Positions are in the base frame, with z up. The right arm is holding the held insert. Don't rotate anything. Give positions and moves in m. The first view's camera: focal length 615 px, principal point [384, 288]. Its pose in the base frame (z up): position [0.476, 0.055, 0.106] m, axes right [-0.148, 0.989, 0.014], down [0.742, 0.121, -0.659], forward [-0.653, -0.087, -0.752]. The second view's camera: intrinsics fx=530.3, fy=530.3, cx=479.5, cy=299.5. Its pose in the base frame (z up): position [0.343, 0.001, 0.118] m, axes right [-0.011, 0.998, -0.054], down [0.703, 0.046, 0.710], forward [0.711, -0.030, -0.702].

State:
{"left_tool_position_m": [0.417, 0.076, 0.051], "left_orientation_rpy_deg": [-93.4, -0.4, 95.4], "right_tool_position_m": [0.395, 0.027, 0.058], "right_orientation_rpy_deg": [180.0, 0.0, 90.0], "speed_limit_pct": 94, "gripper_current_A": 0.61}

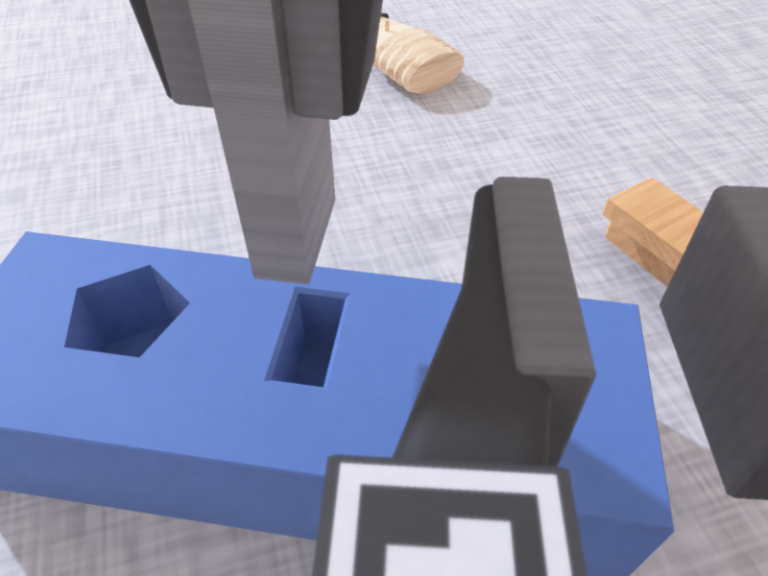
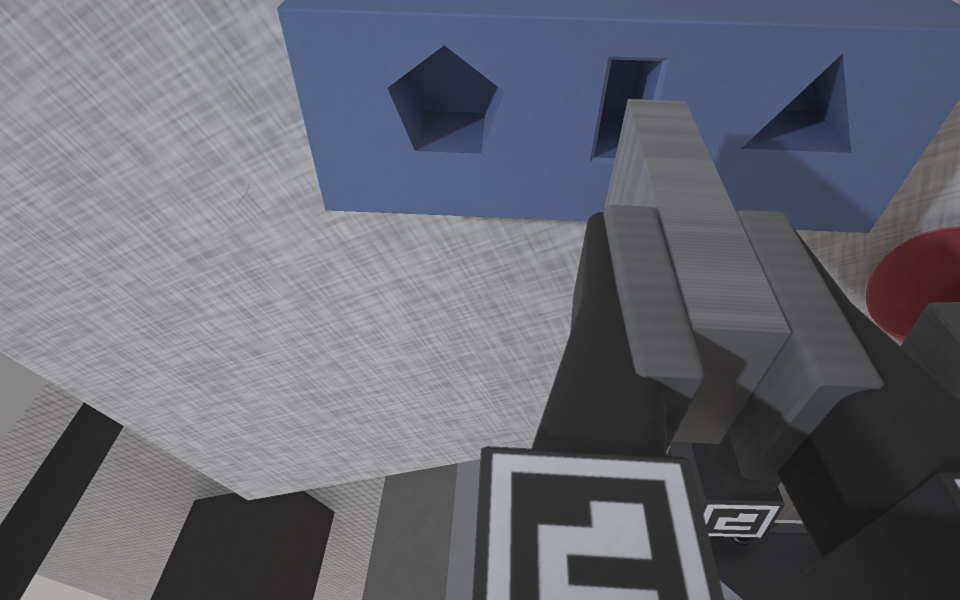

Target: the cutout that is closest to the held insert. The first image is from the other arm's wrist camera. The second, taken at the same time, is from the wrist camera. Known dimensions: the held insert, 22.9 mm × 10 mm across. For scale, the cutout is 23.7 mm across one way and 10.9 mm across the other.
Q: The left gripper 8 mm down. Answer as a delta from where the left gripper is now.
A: [0.000, 0.000, -0.008]
